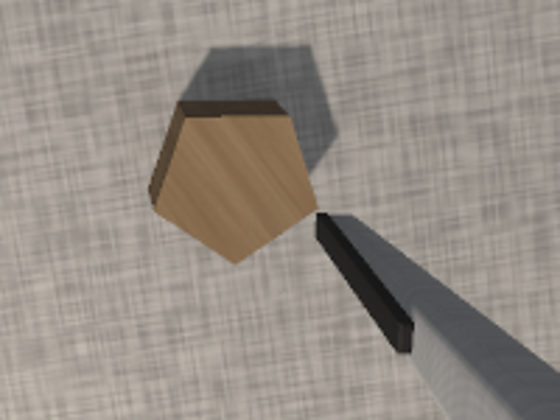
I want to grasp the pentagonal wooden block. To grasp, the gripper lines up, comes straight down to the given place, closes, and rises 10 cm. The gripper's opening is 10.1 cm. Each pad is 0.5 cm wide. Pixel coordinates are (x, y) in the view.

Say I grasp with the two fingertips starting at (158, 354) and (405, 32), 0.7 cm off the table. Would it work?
Yes.
